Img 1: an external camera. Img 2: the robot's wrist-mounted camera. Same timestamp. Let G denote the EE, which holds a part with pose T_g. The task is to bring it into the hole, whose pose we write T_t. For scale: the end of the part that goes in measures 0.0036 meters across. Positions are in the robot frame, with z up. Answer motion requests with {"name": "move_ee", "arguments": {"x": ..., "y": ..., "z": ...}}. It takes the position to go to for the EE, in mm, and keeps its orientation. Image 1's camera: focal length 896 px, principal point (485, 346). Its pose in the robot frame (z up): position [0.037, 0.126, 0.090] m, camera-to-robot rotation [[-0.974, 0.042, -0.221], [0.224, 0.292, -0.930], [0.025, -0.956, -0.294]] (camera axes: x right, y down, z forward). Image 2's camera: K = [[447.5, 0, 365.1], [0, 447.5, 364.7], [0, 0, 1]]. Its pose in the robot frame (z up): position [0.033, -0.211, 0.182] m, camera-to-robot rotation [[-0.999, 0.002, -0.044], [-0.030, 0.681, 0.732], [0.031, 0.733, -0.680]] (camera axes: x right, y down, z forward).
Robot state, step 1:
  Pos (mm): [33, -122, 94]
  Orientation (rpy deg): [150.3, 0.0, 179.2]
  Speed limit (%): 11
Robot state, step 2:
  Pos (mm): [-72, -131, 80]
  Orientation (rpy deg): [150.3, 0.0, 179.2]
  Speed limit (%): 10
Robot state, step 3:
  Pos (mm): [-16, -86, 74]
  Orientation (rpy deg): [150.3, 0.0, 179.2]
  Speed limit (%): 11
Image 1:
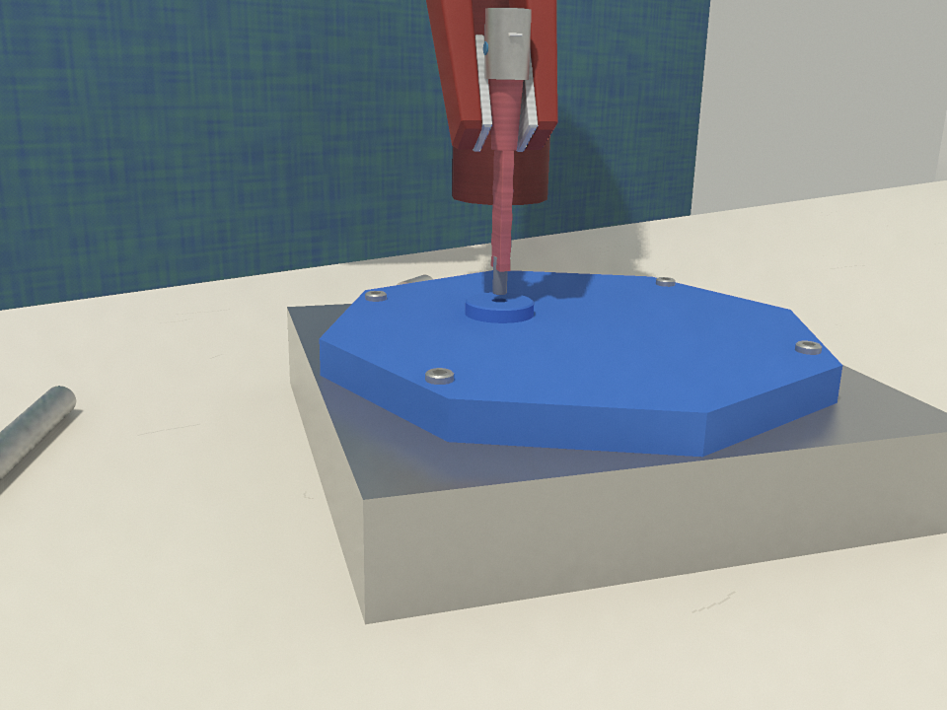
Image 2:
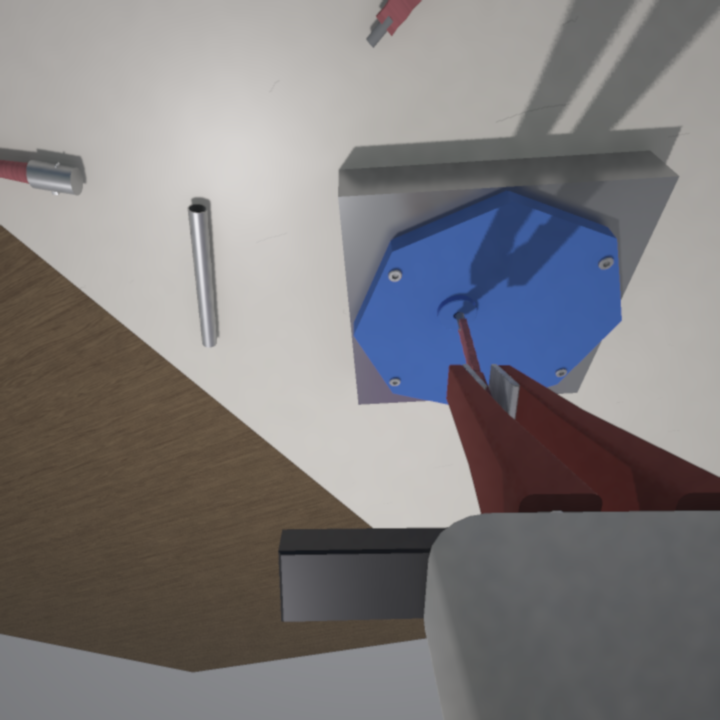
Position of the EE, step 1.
[33, -122, 94]

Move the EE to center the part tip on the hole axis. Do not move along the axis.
{"name": "move_ee", "arguments": {"x": -16, "y": -84, "z": 74}}

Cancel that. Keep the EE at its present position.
{"name": "move_ee", "arguments": {"x": -16, "y": -86, "z": 74}}
